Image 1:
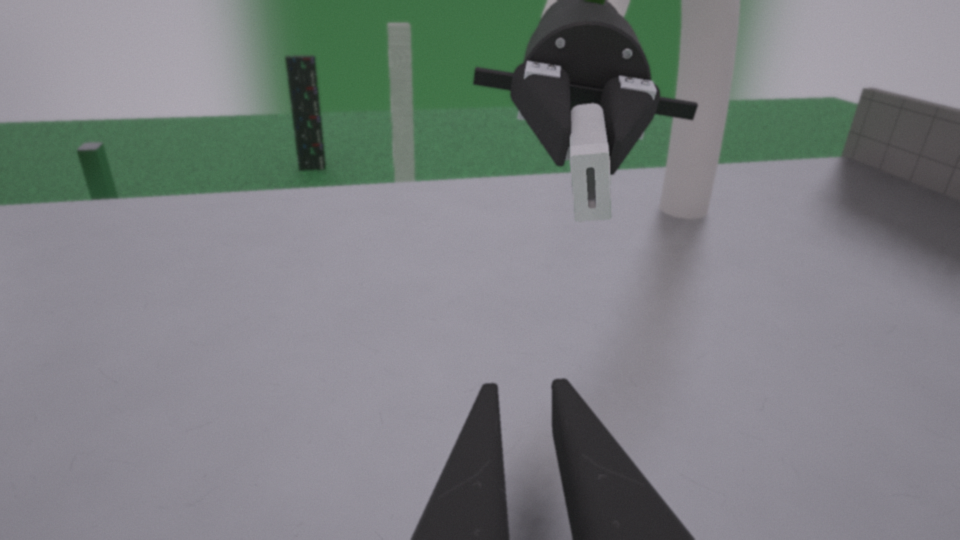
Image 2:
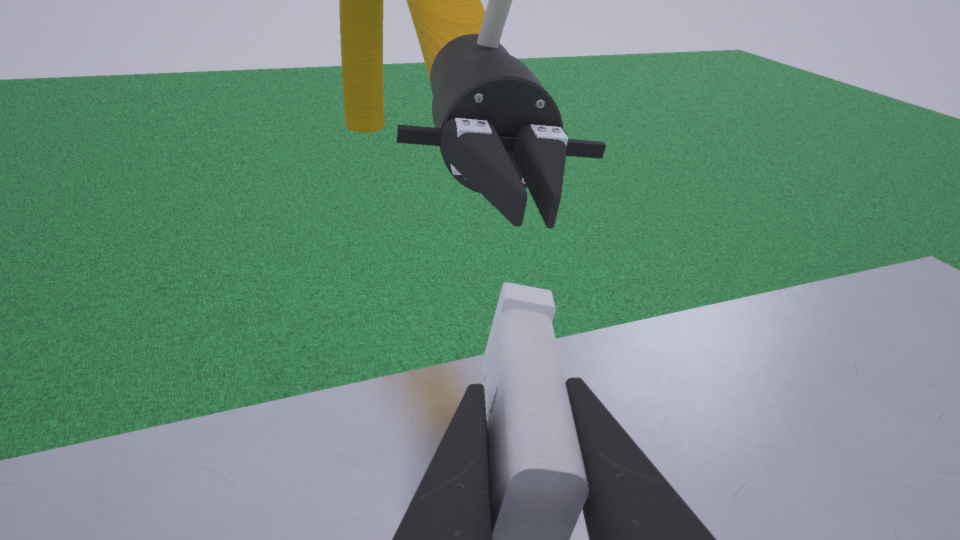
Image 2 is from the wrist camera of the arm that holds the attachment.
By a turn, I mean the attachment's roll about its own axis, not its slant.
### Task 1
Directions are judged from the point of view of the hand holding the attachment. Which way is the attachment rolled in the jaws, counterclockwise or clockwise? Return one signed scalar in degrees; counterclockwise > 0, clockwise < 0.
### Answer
-16
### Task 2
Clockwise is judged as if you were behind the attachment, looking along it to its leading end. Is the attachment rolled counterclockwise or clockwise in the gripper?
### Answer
clockwise
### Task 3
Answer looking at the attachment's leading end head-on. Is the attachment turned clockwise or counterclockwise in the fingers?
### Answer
counterclockwise
